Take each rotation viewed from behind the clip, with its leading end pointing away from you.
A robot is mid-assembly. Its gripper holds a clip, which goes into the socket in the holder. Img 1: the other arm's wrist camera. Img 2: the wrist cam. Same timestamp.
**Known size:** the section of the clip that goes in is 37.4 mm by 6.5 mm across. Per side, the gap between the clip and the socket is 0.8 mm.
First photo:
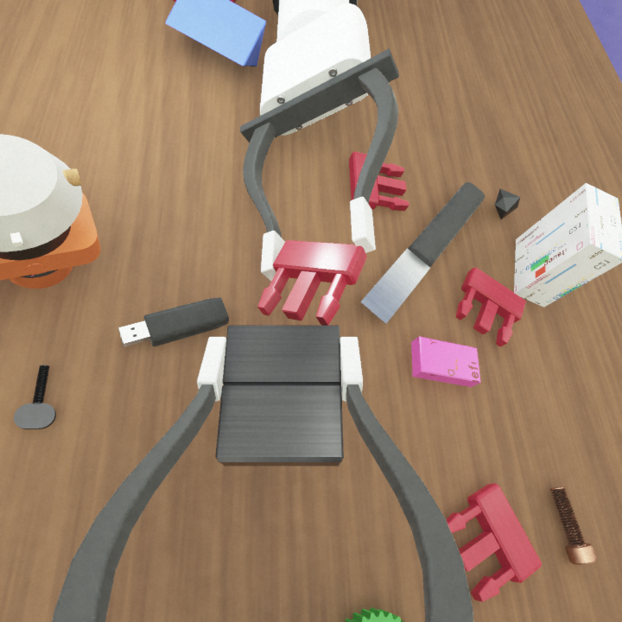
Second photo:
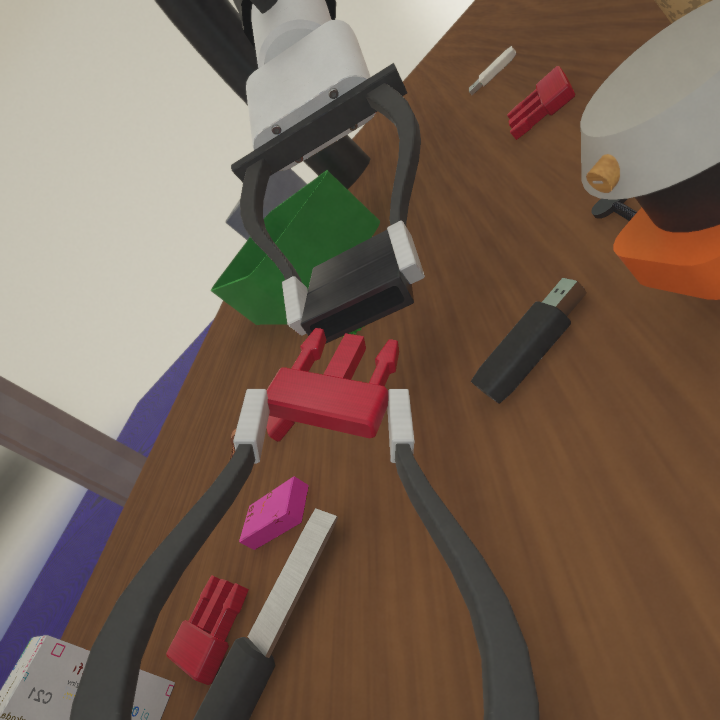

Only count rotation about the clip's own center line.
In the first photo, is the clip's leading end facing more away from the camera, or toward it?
toward
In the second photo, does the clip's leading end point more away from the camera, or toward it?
away
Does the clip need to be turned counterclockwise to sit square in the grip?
no
